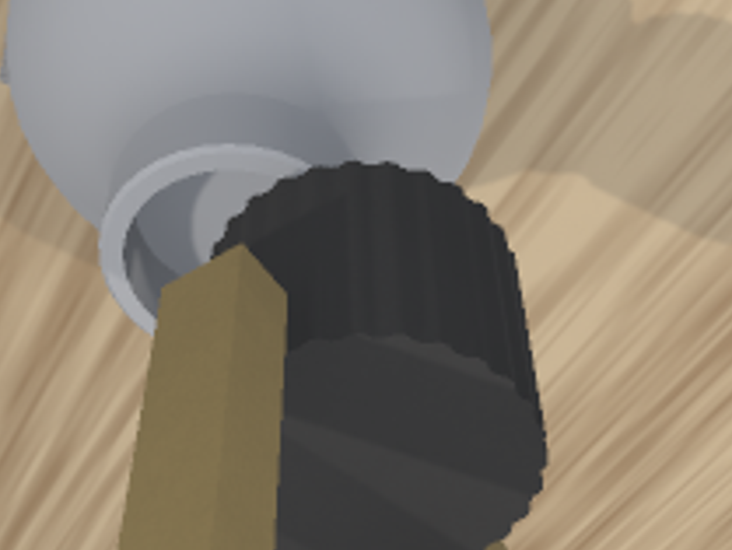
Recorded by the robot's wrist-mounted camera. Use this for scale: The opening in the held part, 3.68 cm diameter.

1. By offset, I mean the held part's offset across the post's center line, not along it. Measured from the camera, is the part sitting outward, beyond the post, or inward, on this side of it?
Outward
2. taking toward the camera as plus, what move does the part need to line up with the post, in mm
+1.9 mm
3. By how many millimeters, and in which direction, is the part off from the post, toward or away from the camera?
1.9 mm away from the camera
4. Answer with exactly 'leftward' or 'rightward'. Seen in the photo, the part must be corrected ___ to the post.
leftward
